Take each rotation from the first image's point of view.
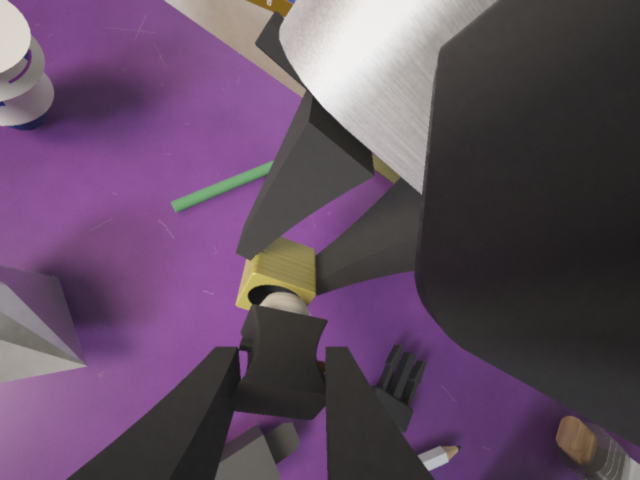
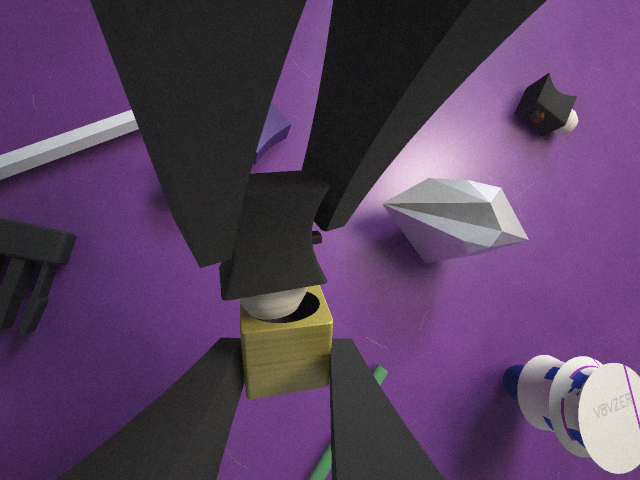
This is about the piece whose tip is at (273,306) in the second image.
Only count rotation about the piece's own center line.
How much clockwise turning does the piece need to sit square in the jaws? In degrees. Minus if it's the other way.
-21.4
